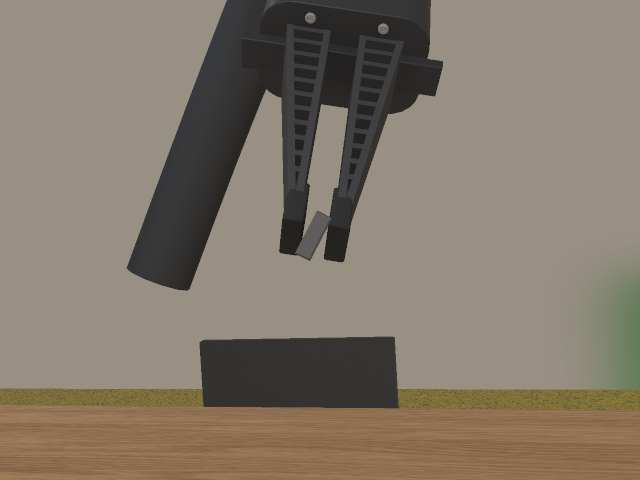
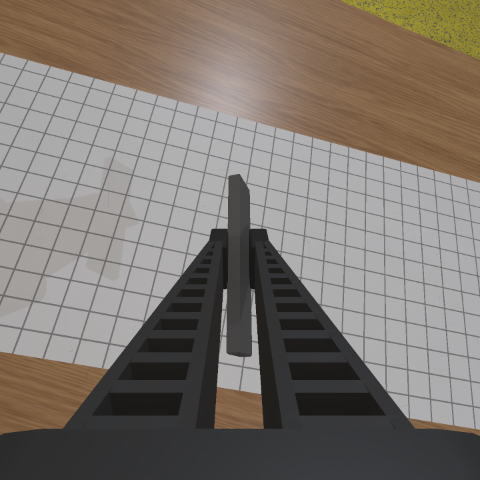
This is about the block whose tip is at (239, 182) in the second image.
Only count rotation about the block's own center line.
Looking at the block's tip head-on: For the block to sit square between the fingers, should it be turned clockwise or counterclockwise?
counterclockwise

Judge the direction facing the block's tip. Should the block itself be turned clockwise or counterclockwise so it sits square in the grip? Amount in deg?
counterclockwise, 19°

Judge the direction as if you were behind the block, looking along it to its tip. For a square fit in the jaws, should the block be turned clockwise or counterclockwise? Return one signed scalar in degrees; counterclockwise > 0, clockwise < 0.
-19
